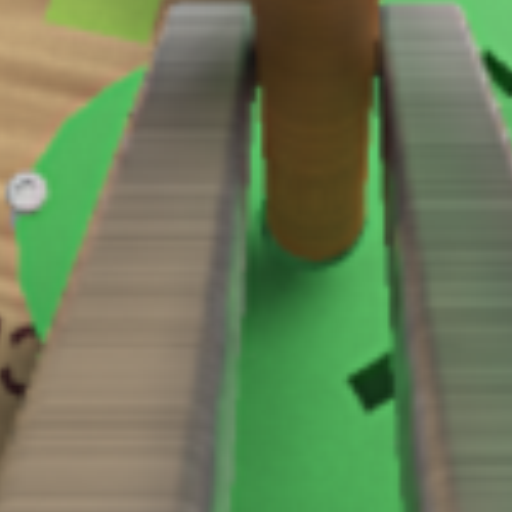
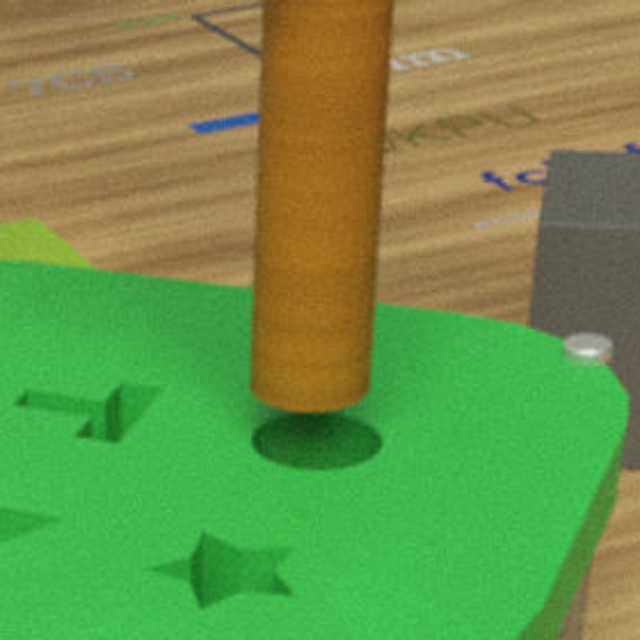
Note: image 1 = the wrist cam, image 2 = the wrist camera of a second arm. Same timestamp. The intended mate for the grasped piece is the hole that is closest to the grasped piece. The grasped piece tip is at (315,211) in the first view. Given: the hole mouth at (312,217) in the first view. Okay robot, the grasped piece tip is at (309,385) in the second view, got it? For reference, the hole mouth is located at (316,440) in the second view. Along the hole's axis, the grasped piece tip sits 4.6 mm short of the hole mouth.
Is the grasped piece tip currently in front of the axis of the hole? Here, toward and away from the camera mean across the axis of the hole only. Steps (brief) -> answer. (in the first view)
The first view: tip at (315,211), hole at (312,217)
The second view: tip at (309,385), hole at (316,440)
Let g be the gap along the axis, d the offset away from the first view's camera, and s the offset to the right in the first view
s ≈ 0.3 mm
In the first view it looks 0.5 mm out along the axis: 0.28 g + 0.96 d = 0.5
In the second view it looks 4.3 mm out along the axis: 0.89 g - 0.33 d - 0.31 s = 4.3
Solving: g = 4.6 mm, d = -0.8 mm
=> yes
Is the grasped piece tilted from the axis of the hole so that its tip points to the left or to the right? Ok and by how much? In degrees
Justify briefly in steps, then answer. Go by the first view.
Tip at (315,211)
50 mm back along its center line: (315,15)
If it were straight, that would be at (315,15)
The difference has a component of 0.0 px to the right
At about 13.63 px/mm, that's 0.0 / 13.63 = 0.0 mm
Its back end leans asin(0.0 / 50) = 0° that way
=> 0°
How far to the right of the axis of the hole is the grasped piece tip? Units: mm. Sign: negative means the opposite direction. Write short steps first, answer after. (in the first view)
Tip at (315,211), hole at (312,217)
Gap along the axis ≈ 4.6 mm
Pushed straight in, it lands at (315,225)
Its miss has a component of 3.2 px to the right
Scale that way ≈ 10.4 px/mm
Offset = 3.2 / 10.4 = 0.3 mm
=> 0.3
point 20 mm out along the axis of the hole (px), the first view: (312,152)
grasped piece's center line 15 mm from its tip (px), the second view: (318,204)
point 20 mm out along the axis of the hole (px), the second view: (328,201)
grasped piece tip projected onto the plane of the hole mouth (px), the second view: (306,438)
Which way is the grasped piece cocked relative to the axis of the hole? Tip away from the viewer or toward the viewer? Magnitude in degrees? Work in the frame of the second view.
0°
